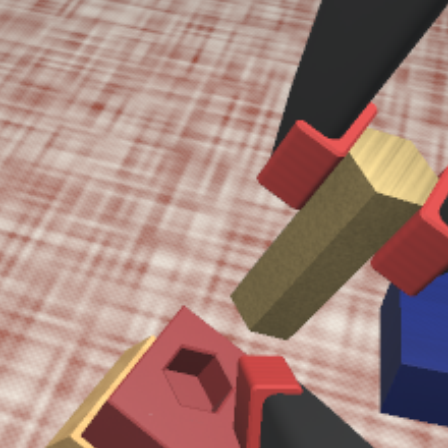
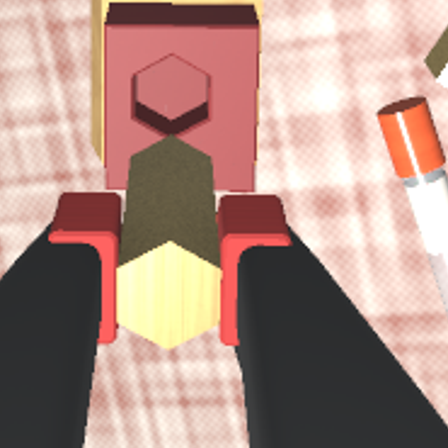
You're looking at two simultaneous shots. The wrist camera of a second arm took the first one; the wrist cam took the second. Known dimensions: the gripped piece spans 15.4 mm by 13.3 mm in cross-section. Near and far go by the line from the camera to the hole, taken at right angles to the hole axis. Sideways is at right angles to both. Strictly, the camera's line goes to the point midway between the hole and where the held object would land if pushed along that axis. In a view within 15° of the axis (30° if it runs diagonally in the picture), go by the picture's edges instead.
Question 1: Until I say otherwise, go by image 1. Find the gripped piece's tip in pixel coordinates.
(267, 305)
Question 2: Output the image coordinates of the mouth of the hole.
(199, 378)
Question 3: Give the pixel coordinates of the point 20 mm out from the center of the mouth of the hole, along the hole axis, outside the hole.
(238, 335)
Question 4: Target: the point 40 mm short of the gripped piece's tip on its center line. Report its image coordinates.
(388, 172)
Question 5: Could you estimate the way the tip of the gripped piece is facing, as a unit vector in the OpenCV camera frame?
[-0.30, 0.55, 0.78]
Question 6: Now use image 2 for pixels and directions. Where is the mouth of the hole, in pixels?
(171, 97)
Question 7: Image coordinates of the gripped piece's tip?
(170, 178)
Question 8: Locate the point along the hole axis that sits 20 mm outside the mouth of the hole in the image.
(171, 131)
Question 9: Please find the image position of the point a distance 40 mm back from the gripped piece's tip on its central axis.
(169, 290)
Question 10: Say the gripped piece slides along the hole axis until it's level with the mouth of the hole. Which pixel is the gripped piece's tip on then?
(171, 112)
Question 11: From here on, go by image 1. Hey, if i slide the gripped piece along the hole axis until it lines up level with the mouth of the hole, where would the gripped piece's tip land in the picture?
(193, 387)
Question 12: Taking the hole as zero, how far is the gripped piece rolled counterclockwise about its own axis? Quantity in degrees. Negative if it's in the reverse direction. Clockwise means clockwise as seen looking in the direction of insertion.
0
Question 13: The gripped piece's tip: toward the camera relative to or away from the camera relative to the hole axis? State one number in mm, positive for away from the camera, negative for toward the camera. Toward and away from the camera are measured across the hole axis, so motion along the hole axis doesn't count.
-3
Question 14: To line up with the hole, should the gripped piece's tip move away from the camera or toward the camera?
away
